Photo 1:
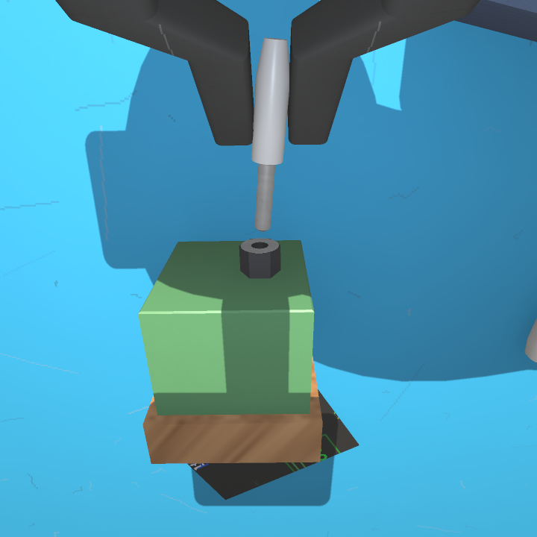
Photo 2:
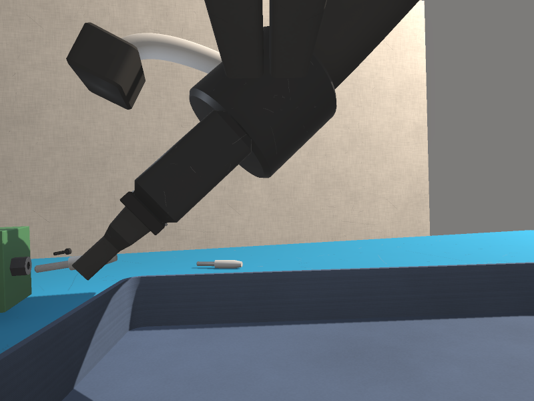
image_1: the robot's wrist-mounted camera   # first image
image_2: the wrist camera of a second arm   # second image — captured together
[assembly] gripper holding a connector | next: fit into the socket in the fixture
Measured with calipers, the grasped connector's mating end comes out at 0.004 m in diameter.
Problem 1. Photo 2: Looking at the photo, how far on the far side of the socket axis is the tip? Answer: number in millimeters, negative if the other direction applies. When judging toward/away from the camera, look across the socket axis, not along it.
0
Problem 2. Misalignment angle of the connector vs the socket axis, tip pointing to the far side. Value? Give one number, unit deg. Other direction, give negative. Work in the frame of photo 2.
+5.9
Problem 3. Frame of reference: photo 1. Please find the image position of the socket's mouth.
[259, 245]
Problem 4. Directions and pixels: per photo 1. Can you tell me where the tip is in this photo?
[262, 229]
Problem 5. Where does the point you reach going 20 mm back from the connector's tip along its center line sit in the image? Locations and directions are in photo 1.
[267, 151]
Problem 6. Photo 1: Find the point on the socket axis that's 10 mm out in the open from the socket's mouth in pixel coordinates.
[258, 207]
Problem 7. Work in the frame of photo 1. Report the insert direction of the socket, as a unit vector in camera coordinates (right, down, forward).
[0.01, 0.90, 0.45]
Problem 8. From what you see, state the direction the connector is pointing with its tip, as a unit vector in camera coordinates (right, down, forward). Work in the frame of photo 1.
[-0.08, 0.84, 0.54]
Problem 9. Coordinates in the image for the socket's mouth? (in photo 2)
[28, 265]
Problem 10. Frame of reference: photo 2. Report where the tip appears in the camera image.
[35, 269]
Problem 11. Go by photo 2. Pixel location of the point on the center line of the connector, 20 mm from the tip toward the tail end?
[74, 263]
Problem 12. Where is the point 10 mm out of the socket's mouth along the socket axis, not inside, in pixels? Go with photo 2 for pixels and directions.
[48, 264]
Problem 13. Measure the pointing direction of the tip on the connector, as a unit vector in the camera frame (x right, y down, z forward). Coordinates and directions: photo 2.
[-0.98, 0.14, -0.16]
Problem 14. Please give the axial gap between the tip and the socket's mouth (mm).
4
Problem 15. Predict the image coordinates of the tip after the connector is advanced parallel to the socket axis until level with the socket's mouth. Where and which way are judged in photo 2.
[28, 269]
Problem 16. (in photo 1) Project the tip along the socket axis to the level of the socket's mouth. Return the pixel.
[262, 242]
